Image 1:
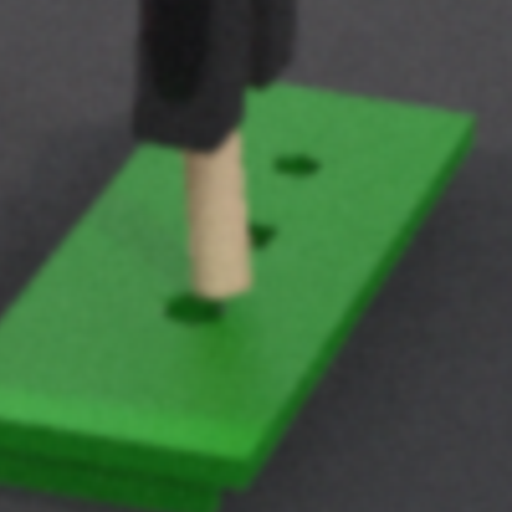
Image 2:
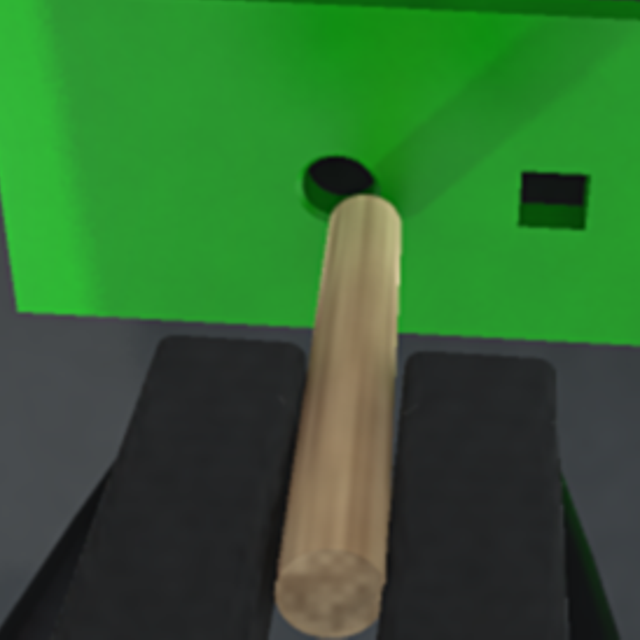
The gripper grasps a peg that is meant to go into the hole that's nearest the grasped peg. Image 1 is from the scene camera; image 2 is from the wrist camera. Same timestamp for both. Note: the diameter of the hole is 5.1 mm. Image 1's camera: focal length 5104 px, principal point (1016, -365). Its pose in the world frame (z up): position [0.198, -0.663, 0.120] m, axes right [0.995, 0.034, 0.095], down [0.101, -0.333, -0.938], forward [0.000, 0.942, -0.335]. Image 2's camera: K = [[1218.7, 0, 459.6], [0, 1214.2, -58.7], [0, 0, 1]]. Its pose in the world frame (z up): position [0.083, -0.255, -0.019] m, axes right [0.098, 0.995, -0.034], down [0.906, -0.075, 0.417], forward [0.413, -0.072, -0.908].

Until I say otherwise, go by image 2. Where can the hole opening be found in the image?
(338, 189)
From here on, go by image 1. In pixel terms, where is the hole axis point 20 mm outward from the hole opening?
(202, 97)
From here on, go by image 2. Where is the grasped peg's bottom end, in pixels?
(365, 227)
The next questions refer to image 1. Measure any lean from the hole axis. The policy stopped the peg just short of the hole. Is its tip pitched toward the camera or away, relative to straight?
Its tip is pitched toward the camera.
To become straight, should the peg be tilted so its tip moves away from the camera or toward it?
It should be tilted so its tip moves away from the camera.
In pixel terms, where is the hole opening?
(192, 308)
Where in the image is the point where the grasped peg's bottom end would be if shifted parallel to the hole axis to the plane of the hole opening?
(221, 301)
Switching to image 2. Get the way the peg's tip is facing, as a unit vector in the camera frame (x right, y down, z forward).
[-0.03, -0.29, 0.96]
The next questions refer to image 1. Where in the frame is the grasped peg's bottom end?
(221, 285)
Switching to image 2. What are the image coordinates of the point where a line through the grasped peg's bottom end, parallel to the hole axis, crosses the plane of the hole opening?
(367, 213)
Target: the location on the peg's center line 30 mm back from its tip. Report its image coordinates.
(333, 571)
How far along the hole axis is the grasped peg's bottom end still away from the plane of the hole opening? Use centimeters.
0.15 cm
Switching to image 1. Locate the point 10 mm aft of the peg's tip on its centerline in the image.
(213, 176)
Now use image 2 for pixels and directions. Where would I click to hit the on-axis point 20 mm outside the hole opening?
(291, 412)
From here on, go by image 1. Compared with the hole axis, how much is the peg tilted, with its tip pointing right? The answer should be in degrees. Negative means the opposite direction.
7
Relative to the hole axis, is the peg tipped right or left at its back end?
left
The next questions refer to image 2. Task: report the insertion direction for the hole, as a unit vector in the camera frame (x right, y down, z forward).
[0.03, -0.42, 0.91]
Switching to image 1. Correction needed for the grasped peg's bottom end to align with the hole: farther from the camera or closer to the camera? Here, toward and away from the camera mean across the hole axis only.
closer
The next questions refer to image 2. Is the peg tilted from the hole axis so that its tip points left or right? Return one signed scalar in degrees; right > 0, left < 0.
-2
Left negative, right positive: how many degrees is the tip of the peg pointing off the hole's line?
-2°
